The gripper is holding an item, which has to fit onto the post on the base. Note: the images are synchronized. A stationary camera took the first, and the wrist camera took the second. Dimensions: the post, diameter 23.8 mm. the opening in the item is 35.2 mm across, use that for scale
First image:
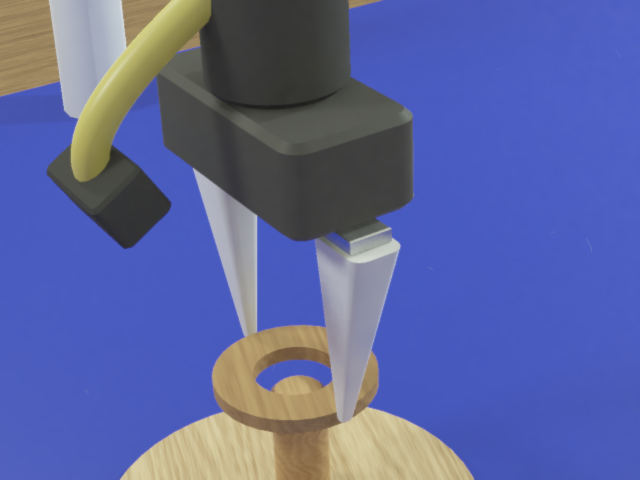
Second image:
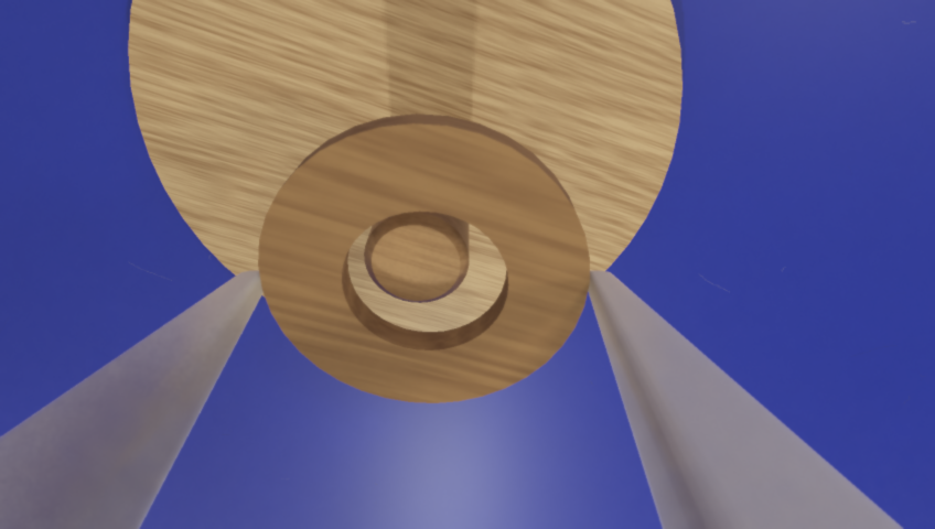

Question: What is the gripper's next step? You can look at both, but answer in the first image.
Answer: It's lined up and straight, so slide it straight on.
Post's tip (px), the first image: (298, 389)
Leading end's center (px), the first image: (296, 383)
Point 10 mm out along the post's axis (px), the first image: (296, 369)
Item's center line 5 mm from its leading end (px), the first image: (295, 373)
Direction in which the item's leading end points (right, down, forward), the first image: [0.04, 0.87, 0.49]
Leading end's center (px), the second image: (427, 269)
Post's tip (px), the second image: (416, 264)
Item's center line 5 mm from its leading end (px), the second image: (425, 282)
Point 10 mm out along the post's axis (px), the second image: (411, 289)
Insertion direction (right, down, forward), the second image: [0.00, -0.52, 0.85]
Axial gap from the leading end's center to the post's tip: 1.1 mm
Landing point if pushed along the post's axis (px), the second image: (427, 267)
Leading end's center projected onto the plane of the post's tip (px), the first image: (296, 385)
